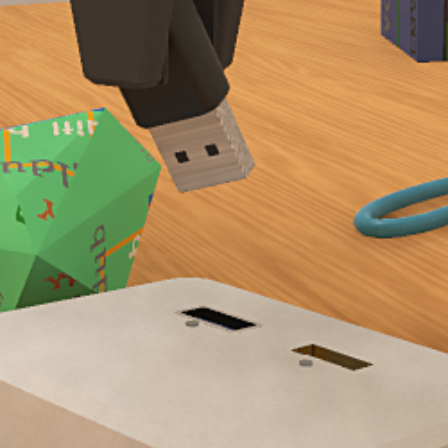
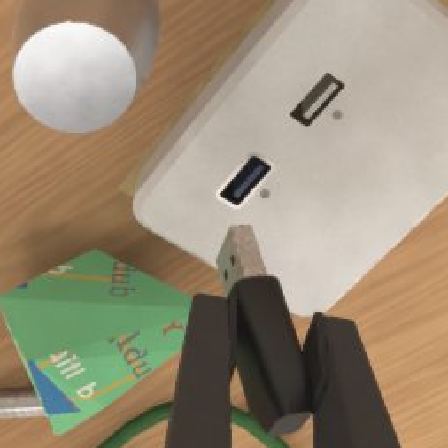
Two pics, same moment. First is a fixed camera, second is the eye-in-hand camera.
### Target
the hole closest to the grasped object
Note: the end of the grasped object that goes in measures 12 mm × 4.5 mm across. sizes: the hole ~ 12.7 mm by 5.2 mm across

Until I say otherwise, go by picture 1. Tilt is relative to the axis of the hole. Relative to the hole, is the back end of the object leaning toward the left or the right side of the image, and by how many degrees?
Toward the left side, 24 degrees
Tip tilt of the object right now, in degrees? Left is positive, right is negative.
-24°
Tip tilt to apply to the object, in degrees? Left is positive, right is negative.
+24°
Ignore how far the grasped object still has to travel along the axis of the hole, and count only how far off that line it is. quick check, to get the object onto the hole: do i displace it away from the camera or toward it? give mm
toward the camera, 2.4 mm
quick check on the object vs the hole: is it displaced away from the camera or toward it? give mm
away from the camera, 2.4 mm
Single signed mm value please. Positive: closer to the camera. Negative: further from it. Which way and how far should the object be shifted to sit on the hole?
2.4
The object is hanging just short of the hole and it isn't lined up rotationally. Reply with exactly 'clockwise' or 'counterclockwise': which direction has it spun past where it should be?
counterclockwise
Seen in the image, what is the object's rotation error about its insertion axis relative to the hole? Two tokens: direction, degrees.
anticlockwise 24
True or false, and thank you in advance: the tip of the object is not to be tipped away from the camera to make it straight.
True
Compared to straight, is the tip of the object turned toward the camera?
No
